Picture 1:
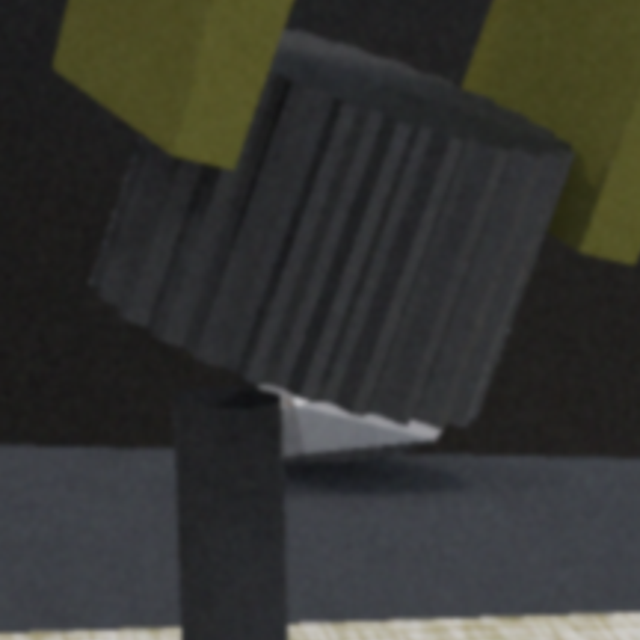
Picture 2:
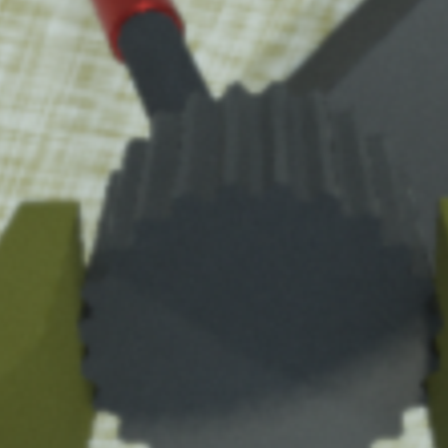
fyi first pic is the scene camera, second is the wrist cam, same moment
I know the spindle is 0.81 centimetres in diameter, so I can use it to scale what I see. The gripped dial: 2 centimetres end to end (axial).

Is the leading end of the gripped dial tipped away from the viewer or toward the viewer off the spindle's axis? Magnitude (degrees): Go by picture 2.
Away, 17°
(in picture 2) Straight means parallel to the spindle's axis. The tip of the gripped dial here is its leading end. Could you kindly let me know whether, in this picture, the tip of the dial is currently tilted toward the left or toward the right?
The tip is tilted toward the right.
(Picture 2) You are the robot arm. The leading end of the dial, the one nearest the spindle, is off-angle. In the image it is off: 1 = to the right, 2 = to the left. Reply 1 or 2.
1
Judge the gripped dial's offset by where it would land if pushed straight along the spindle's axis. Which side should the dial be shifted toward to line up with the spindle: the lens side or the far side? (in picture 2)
the far side
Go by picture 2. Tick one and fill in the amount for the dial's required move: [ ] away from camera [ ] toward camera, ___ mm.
Away from camera, 7.5 mm
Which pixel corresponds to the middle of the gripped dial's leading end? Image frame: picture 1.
(282, 344)
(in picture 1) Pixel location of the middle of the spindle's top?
(227, 397)
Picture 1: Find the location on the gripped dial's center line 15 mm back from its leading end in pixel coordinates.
(350, 152)
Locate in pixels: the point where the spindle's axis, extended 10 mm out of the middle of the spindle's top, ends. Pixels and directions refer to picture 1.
(223, 266)
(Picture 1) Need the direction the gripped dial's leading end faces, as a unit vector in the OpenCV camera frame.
[-0.30, 0.94, 0.18]
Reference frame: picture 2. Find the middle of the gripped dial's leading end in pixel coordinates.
(258, 226)
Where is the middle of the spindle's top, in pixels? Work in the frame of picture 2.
(246, 252)
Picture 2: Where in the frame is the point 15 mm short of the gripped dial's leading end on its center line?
(258, 311)
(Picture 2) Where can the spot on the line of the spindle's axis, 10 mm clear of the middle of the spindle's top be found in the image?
(276, 318)
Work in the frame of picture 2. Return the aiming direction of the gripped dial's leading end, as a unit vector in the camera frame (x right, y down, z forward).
[-0.01, -0.47, 0.88]
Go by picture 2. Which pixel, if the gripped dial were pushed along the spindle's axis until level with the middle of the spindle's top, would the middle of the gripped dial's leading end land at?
(242, 193)
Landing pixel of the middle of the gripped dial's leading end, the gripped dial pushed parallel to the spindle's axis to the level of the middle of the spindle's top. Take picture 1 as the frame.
(284, 416)
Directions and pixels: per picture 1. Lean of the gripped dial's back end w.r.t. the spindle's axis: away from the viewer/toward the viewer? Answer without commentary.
Toward
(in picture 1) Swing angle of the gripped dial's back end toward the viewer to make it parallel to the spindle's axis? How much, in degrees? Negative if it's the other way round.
-2
